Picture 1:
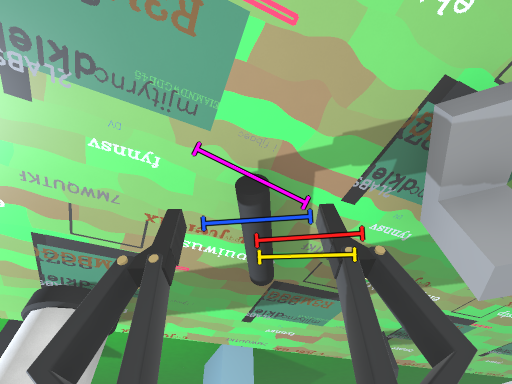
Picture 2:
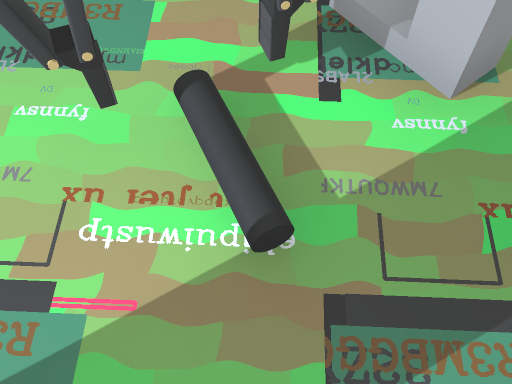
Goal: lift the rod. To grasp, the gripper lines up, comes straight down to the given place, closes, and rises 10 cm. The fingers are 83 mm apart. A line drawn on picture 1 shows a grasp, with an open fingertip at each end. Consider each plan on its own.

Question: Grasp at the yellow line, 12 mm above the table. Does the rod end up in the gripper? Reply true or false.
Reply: false

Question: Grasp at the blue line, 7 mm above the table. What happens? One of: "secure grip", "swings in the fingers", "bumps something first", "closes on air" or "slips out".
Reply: secure grip
